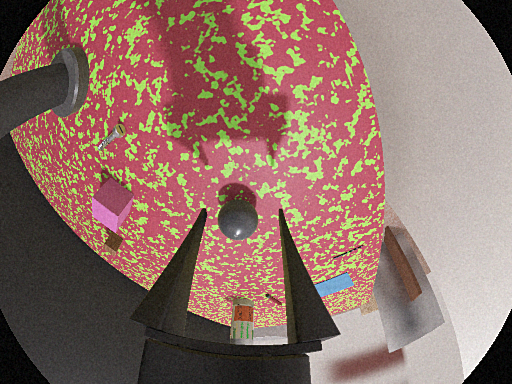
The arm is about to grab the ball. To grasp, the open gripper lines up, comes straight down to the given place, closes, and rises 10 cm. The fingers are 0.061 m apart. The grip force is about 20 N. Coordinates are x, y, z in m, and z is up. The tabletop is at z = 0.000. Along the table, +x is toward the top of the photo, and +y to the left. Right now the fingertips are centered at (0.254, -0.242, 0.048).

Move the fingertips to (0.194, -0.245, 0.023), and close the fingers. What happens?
A finger catches its edge, and pushes it aside.

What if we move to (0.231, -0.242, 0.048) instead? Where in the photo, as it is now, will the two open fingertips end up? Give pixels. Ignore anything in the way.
(211, 229) and (276, 229)

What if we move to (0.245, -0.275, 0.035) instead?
(246, 209) and (310, 208)

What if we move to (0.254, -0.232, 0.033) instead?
(200, 200) and (266, 200)

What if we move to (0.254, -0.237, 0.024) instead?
(207, 194) and (270, 194)
